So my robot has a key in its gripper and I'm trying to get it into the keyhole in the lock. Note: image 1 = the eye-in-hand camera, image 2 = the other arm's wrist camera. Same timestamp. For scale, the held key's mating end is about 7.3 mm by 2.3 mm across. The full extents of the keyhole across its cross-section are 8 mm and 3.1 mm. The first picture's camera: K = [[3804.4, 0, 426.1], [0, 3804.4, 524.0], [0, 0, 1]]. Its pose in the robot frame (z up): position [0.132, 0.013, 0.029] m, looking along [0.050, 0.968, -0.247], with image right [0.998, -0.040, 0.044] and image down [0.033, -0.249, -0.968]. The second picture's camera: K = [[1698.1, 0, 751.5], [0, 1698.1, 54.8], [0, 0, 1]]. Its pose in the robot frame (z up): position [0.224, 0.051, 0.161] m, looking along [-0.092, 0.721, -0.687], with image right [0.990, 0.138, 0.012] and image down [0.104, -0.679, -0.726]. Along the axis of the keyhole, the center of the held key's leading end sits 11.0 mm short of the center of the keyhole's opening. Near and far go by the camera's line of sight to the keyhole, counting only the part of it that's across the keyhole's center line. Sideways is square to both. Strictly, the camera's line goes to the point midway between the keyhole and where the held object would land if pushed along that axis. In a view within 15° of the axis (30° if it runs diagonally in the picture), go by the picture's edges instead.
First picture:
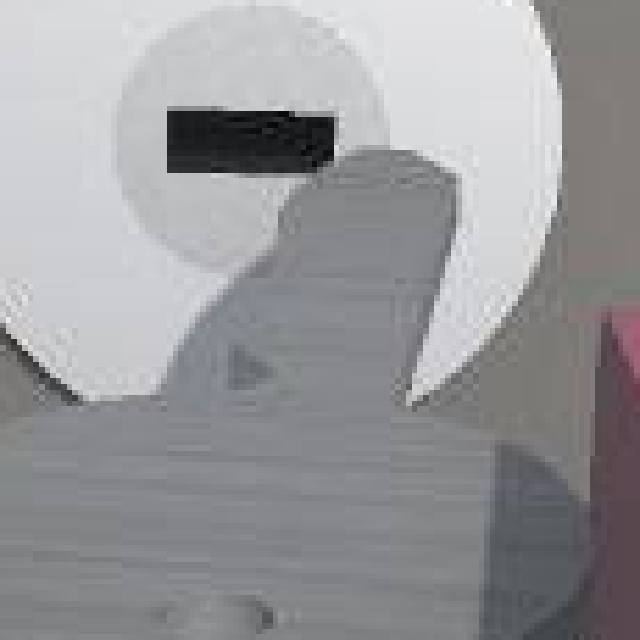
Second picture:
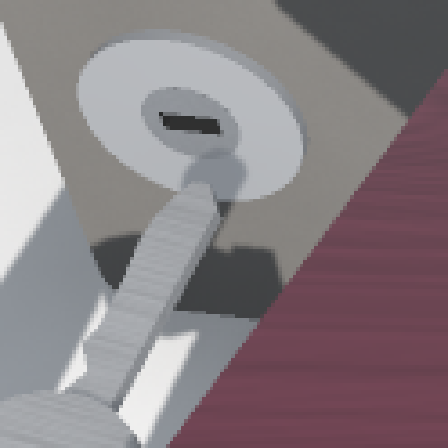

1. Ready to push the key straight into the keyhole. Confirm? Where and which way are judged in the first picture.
Not yet. Swing the key's back end 8° right and 10° toward the top of the picture, pivoting on its leading end. Shift the key 6.1 mm left. Then push it straight in.
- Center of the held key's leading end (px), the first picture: x=385, y=172
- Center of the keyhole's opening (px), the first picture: x=251, y=142
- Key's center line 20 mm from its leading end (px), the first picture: x=328, y=335
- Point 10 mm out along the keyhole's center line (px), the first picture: x=250, y=175
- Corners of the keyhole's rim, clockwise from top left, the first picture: x=168, y=107, x=336, y=114, x=333, y=177, x=166, y=171
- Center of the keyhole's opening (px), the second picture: x=191, y=123
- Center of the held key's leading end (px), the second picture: x=204, y=187
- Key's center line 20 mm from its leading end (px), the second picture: x=127, y=325
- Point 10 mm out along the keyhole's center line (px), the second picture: x=161, y=179
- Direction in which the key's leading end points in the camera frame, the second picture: [0.27, -0.78, 0.56]
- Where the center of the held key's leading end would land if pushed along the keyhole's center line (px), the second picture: x=235, y=125
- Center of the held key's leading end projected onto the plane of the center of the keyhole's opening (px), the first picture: x=379, y=136
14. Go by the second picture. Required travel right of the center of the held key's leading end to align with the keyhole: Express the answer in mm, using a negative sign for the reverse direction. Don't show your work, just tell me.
-5.1
